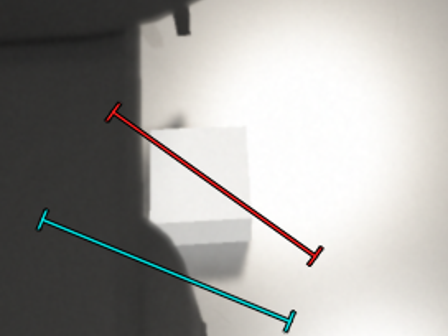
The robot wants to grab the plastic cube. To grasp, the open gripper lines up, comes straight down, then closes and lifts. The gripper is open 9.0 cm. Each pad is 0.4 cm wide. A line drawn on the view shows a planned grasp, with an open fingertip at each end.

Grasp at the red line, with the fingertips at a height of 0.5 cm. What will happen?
It slips out as the fingers close.
